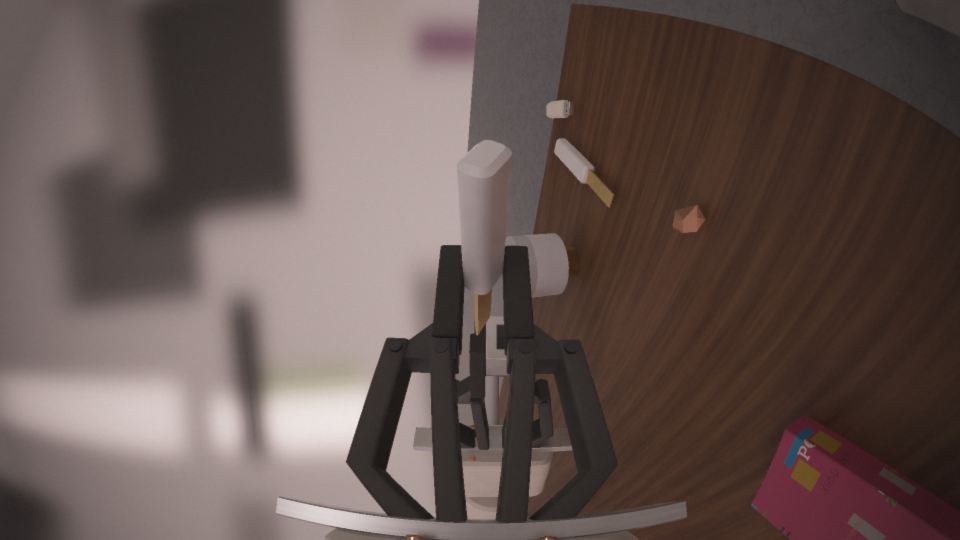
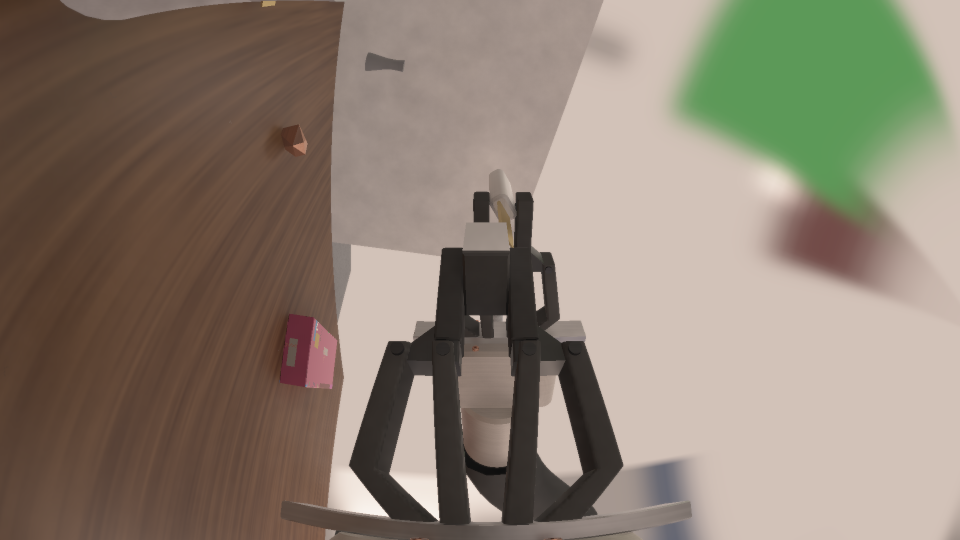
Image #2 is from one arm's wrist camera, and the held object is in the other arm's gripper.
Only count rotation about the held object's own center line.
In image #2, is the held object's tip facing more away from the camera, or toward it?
Toward

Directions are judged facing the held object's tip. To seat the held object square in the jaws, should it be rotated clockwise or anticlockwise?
Clockwise

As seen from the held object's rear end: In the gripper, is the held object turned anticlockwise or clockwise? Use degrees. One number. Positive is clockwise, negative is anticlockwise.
29
